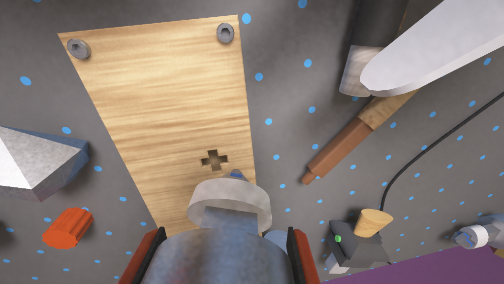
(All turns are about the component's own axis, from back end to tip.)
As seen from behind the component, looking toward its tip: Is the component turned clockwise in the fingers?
Yes
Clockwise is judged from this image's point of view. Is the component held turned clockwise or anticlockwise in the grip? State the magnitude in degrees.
Clockwise, 11°
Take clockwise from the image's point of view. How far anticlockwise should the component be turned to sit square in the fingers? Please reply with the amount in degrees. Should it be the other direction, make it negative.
+11
